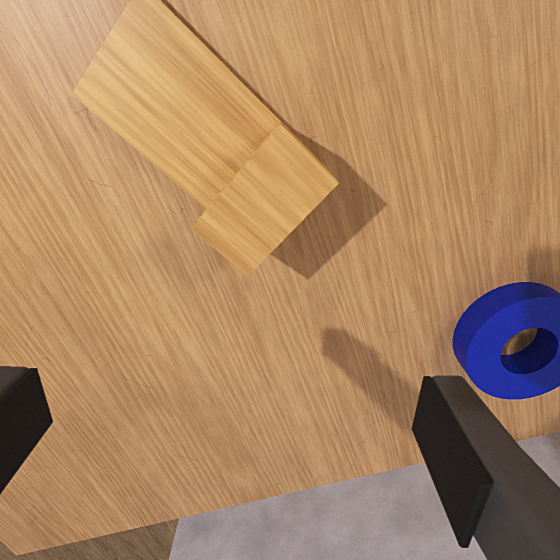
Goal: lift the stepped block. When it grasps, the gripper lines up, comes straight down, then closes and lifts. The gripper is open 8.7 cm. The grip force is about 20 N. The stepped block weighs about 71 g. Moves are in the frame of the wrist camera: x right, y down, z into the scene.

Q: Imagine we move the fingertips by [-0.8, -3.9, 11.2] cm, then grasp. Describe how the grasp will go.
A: A finger catches its edge, and pushes it aside.

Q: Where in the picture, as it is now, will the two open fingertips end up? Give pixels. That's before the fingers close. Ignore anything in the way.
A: [162, 257] and [325, 261]

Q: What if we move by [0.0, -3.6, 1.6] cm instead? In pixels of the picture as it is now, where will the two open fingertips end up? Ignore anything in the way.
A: [82, 247] and [395, 255]

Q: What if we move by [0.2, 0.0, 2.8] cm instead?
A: [110, 367] and [391, 373]

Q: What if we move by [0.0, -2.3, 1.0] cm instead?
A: [71, 296] and [402, 304]

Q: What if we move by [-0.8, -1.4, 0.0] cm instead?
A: [13, 334] and [383, 342]
